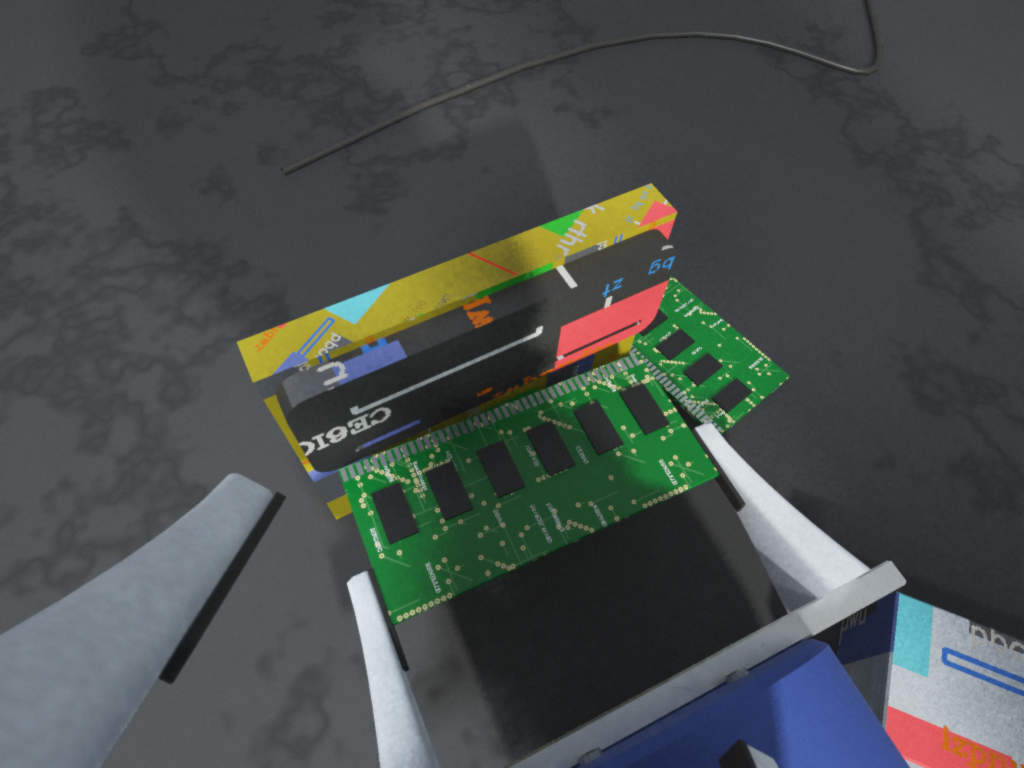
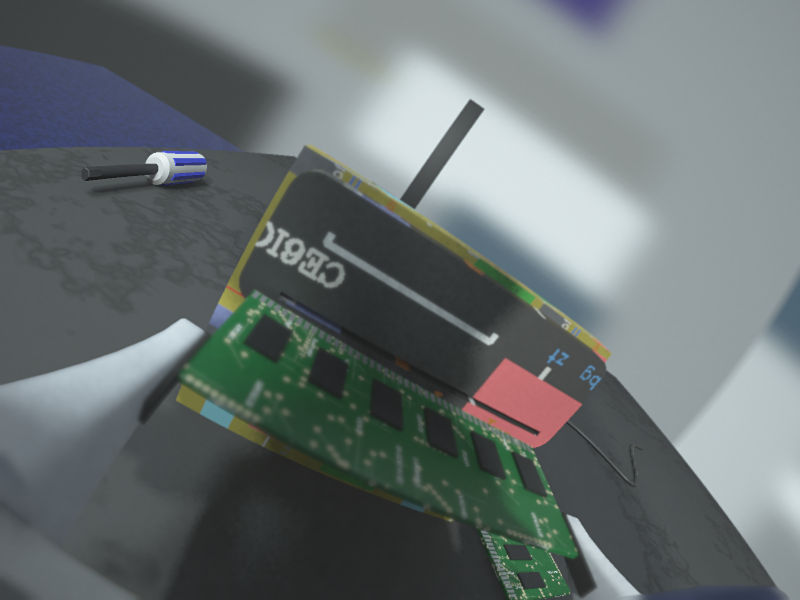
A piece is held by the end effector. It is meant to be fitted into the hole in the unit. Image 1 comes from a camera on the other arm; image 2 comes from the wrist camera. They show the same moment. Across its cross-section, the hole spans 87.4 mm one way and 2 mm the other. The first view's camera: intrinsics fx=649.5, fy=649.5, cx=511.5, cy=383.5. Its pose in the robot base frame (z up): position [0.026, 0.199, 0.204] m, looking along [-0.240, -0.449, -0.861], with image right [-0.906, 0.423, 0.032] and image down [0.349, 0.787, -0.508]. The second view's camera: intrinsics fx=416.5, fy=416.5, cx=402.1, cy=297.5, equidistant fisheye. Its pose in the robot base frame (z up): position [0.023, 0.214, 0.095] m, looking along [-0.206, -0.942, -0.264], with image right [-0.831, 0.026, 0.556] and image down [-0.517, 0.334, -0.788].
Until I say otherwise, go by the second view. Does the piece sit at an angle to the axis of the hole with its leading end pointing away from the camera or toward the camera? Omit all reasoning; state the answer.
away
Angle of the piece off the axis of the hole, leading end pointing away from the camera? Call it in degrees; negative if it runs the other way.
3
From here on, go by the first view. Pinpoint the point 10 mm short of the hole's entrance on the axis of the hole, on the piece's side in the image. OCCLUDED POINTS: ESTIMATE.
[525, 410]
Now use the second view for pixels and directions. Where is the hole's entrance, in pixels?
[426, 376]
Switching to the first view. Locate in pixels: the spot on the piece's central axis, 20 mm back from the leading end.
[529, 471]
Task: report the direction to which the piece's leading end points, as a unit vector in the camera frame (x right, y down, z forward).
[-0.42, -0.79, 0.45]
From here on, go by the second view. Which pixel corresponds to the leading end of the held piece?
[406, 381]
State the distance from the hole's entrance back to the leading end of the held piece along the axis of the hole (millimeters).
5.1
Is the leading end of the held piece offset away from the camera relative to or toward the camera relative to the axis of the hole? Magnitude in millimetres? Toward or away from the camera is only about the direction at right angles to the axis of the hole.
2.9 mm toward
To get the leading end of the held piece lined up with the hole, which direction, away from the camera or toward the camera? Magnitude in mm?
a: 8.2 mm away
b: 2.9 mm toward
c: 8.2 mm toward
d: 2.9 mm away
d
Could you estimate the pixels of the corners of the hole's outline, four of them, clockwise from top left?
[287, 295], [537, 430], [533, 434], [283, 301]
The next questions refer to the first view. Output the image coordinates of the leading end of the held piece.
[496, 408]
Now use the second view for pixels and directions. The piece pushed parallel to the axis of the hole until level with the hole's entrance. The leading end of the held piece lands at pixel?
[404, 371]
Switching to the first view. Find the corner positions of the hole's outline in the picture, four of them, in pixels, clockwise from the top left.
[360, 445], [636, 321], [635, 325], [362, 448]
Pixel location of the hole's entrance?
[507, 381]
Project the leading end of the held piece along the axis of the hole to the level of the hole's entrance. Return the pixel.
[487, 393]
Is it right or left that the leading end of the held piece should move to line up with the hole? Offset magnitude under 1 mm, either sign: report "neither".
right
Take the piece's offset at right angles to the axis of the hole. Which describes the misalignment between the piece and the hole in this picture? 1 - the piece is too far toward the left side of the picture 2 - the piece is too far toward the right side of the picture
1
